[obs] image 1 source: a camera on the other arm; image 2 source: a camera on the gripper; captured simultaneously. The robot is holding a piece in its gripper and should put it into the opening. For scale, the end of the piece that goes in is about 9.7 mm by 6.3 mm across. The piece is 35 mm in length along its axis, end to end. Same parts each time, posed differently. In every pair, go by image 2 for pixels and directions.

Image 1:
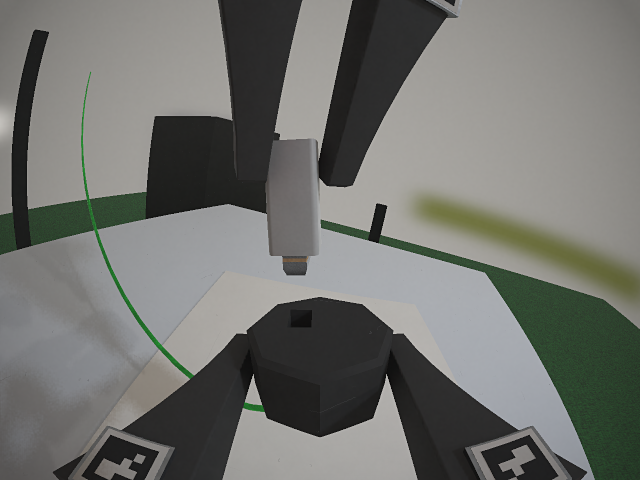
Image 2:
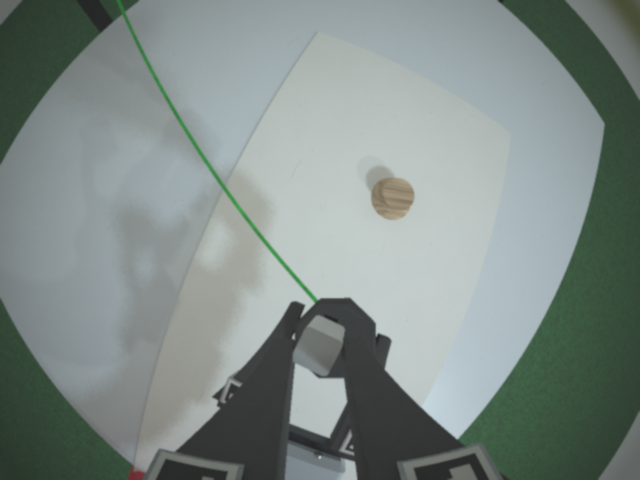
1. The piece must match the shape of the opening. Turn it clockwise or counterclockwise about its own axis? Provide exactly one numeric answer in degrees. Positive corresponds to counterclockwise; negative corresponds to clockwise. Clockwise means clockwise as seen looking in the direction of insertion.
3

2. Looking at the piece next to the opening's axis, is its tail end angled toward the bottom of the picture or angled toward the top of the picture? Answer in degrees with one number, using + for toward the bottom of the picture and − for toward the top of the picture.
-1

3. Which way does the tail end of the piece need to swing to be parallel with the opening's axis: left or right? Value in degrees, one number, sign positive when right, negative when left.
1

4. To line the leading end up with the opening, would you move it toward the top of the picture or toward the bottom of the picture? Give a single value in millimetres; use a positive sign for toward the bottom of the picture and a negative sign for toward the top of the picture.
0.1

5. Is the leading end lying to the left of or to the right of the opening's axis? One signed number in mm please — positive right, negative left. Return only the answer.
-0.2

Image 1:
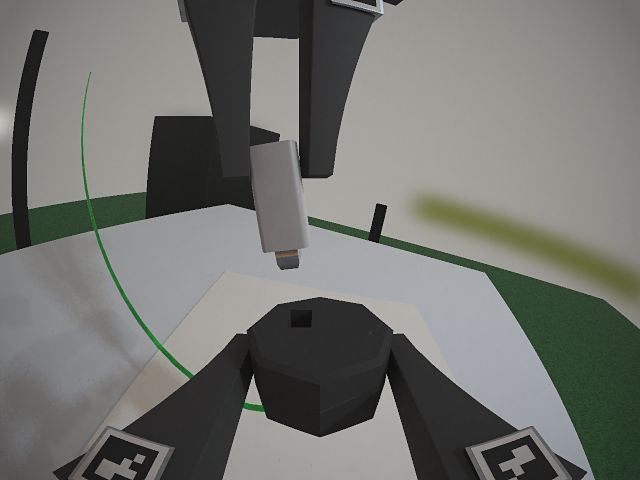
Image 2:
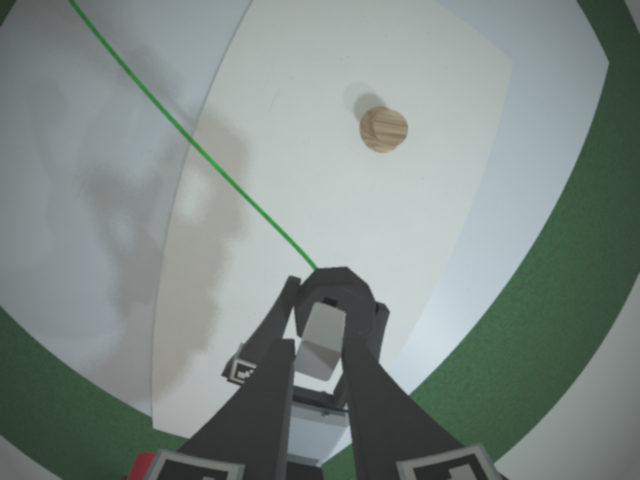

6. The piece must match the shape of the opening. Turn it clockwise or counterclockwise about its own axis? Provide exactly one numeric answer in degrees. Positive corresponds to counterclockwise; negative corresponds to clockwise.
0

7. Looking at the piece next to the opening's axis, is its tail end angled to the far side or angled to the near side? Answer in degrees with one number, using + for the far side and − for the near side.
-3

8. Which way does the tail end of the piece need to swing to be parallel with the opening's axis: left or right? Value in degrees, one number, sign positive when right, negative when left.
7

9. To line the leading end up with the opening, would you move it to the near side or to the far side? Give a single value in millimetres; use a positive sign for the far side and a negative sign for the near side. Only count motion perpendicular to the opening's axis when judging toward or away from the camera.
5.3

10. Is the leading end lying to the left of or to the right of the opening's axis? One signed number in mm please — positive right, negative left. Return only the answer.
-0.6

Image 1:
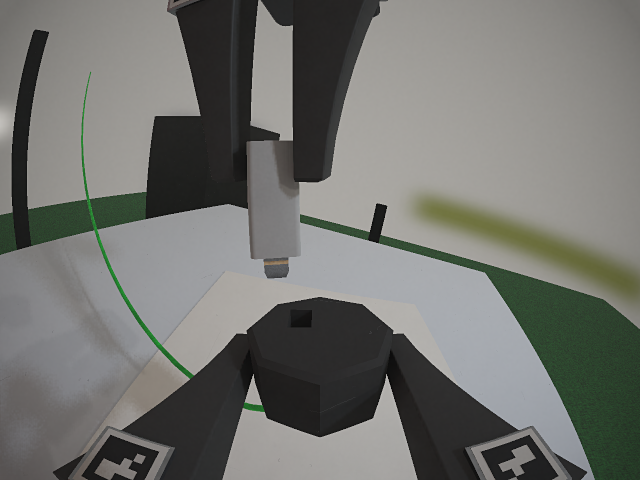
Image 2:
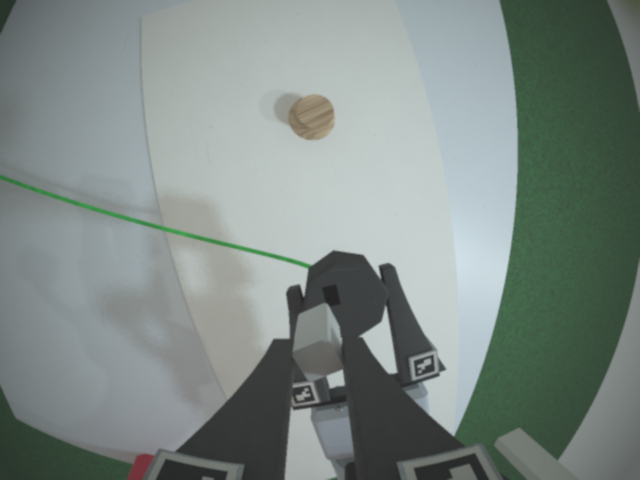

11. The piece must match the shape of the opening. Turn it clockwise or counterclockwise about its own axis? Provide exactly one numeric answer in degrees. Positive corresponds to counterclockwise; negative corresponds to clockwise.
-12

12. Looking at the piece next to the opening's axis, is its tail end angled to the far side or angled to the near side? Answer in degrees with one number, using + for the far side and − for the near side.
-1

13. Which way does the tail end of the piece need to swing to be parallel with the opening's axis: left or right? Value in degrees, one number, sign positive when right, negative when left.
1

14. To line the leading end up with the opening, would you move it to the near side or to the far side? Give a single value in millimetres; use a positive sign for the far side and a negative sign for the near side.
-2.6

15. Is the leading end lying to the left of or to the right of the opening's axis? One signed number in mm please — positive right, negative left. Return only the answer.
-5.9

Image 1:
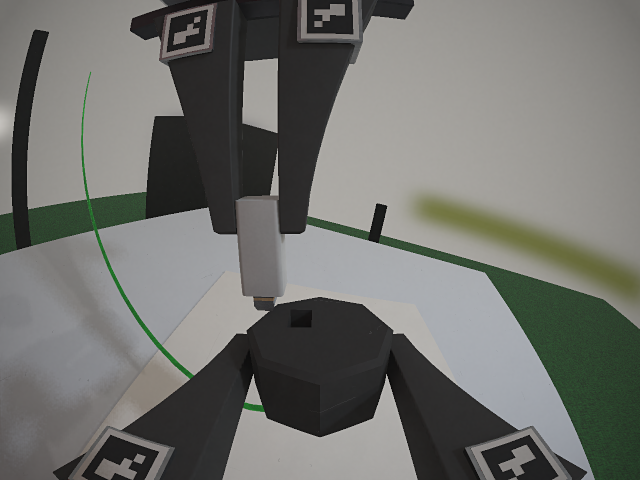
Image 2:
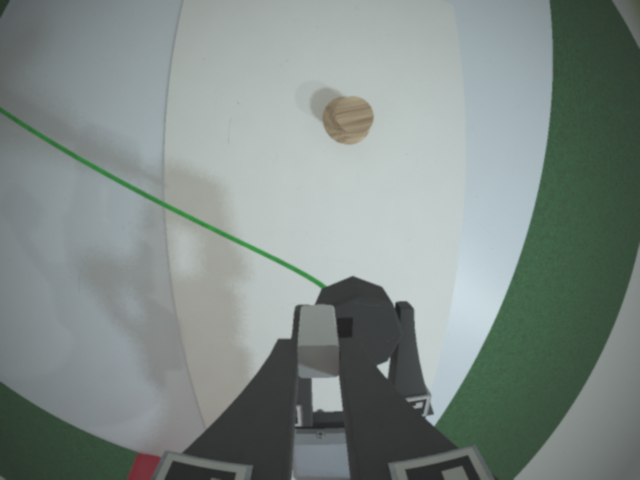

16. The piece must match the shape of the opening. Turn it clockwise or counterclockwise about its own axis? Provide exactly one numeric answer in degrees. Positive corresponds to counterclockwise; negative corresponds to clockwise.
0

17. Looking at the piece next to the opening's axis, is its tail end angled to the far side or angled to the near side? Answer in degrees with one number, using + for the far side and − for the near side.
0

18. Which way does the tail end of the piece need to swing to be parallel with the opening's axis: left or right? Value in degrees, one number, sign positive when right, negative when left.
0

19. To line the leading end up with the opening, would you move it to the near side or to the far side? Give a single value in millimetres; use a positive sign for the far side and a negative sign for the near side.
8.8

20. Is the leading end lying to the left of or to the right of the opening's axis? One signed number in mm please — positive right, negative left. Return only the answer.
-10.6

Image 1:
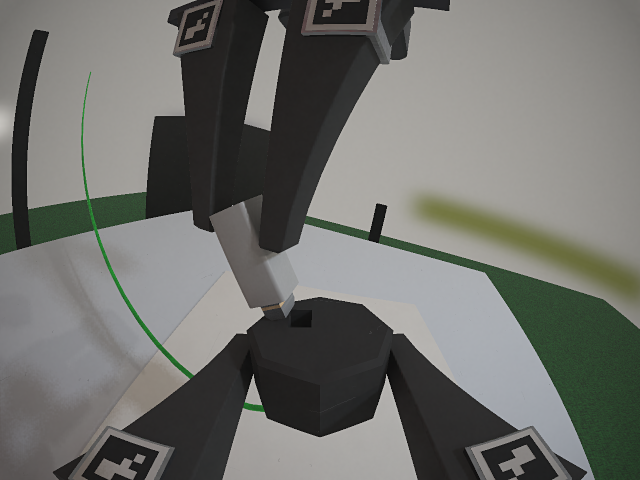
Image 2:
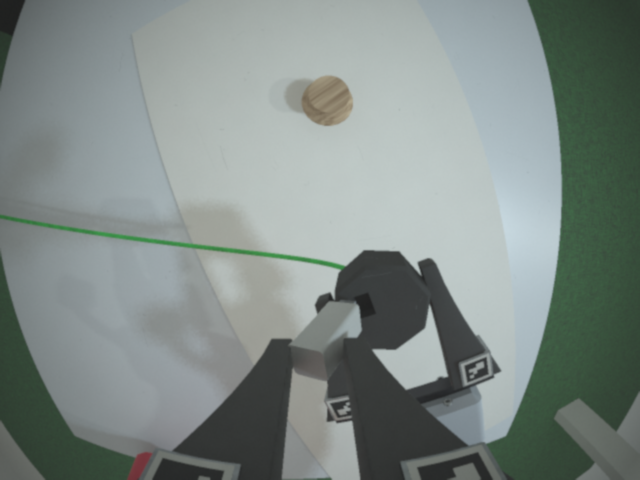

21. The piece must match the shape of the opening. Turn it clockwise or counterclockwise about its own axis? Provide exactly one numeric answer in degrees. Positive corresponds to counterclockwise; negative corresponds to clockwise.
14

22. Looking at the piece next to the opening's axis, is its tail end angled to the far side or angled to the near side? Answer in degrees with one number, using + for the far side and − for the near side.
5

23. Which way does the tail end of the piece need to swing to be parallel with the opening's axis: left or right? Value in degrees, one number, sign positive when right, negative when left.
20

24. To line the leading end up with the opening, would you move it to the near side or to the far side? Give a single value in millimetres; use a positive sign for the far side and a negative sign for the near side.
-0.9

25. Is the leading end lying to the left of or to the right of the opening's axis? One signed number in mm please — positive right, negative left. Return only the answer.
-5.3
